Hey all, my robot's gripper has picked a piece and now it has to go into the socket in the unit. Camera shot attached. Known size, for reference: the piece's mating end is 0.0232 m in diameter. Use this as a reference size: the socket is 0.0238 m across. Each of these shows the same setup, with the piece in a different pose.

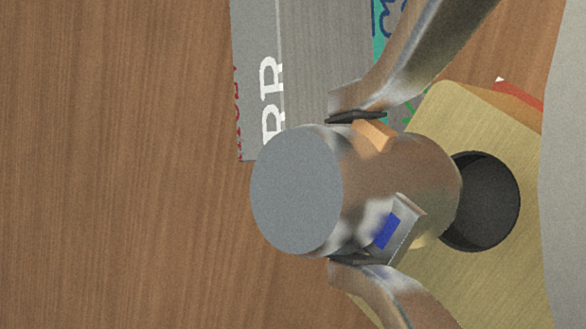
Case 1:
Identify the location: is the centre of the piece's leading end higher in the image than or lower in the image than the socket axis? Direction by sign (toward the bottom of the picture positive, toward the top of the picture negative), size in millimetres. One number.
-2.2
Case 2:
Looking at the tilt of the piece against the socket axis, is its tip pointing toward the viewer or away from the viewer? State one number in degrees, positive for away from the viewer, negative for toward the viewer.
0
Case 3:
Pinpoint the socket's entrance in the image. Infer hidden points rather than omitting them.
(469, 201)
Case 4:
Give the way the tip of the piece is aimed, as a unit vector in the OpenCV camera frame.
[0.80, 0.00, 0.60]

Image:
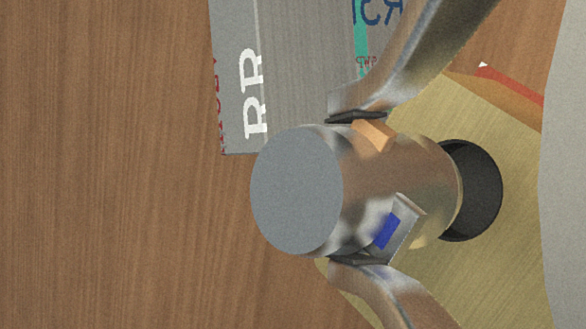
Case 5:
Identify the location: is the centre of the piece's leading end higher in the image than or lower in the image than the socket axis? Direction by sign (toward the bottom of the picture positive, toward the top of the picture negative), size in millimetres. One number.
0.0
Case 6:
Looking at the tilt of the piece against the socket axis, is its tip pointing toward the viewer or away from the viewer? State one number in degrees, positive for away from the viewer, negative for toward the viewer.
0
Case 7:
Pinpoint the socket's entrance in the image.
(452, 190)
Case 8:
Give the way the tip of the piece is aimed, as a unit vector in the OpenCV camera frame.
[0.80, 0.00, 0.60]

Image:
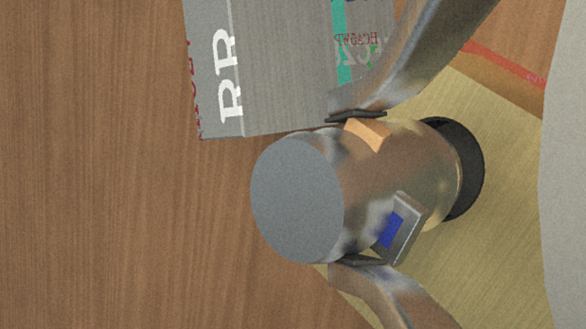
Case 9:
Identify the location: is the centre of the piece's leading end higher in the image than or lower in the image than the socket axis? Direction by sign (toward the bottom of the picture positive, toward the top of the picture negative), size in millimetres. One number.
+0.1
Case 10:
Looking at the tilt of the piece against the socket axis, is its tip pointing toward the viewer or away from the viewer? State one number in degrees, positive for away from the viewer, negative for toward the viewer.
0
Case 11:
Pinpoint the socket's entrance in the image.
(433, 169)
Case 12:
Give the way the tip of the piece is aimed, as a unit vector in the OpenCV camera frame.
[0.79, -0.15, 0.60]

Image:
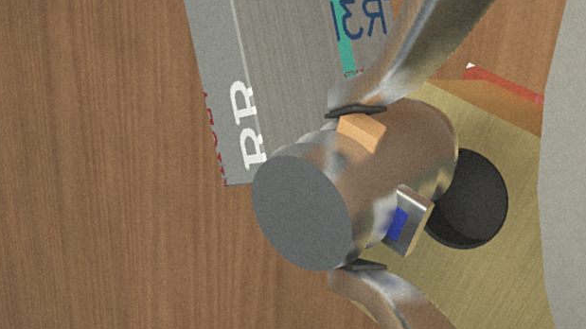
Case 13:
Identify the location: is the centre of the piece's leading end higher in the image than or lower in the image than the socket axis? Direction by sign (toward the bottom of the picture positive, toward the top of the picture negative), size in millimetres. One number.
-15.9
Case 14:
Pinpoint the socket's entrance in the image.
(457, 198)
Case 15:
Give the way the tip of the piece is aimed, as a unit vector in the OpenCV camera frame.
[0.73, -0.37, 0.58]
